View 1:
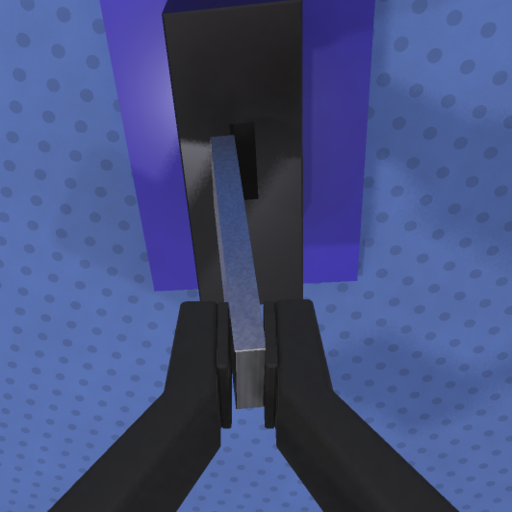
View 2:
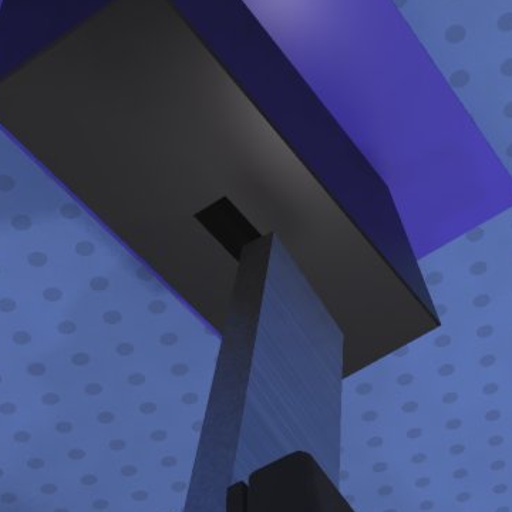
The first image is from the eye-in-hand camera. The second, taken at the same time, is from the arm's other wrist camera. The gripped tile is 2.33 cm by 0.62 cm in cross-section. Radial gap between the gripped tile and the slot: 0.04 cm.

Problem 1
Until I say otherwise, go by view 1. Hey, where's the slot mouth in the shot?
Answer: (244, 163)

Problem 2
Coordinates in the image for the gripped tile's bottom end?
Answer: (223, 170)

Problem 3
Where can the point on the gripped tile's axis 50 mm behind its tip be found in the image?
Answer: (241, 316)

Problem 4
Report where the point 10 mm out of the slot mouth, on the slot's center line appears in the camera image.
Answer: (244, 178)

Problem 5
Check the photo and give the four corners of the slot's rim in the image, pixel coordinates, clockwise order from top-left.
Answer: (229, 124), (254, 122), (258, 199), (235, 200)

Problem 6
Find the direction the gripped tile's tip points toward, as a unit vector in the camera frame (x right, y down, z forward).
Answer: [-0.05, -0.79, 0.61]

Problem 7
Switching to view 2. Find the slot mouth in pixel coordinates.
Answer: (247, 246)

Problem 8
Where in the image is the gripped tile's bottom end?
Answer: (293, 290)

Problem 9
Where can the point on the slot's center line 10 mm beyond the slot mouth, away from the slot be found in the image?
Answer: (253, 284)

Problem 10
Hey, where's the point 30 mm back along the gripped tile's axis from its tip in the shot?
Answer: (279, 413)

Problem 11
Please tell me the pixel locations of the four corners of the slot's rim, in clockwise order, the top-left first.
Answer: (193, 215), (225, 195), (299, 275), (268, 293)

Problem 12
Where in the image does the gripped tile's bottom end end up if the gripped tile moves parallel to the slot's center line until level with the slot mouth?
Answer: (284, 243)

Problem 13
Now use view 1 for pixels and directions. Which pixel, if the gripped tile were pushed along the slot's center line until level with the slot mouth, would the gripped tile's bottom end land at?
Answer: (224, 152)

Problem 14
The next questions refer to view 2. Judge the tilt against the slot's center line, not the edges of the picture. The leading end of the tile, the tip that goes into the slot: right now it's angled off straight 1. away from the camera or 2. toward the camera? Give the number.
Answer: 1

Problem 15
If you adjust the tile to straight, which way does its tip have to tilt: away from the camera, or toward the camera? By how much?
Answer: Toward the camera, 11 degrees

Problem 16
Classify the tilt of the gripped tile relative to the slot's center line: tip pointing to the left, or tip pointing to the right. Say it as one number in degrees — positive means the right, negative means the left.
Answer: 11

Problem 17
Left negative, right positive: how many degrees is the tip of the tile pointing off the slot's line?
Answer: 11°

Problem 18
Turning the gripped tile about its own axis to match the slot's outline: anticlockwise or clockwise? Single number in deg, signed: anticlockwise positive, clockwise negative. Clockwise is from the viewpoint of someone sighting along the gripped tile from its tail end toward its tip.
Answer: 3

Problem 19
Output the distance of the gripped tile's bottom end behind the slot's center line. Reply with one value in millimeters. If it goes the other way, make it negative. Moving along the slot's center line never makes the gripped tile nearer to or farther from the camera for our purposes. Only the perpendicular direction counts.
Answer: 1.0

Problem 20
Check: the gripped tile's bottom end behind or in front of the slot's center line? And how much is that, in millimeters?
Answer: Behind, 1.0 mm

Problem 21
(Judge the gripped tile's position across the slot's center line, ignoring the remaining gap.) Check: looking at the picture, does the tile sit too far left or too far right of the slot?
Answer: Too far right

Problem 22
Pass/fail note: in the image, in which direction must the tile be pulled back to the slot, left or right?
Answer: Left

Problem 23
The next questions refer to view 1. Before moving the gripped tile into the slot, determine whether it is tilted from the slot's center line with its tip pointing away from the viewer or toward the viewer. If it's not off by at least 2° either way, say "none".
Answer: Toward

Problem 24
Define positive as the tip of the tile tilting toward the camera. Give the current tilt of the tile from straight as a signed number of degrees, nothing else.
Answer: 14
